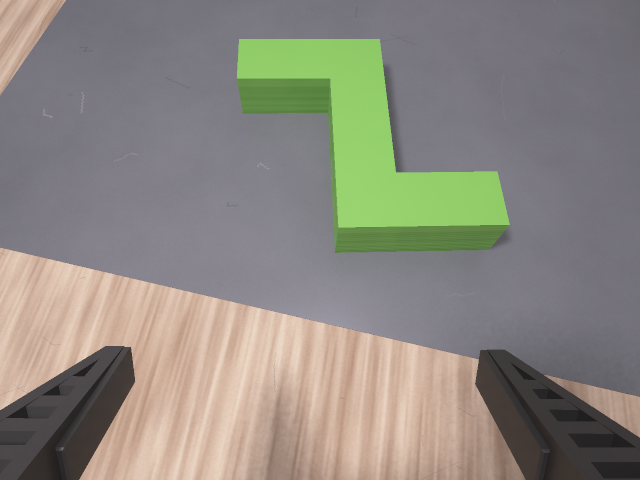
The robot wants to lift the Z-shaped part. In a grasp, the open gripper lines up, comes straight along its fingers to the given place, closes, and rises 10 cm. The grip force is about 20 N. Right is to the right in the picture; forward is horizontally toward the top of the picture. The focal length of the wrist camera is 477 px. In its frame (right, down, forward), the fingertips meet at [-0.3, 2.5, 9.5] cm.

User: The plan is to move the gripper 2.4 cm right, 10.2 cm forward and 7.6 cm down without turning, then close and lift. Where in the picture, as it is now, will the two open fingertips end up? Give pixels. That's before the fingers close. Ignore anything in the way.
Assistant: [285, 162] and [441, 165]

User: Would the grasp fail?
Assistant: Yes
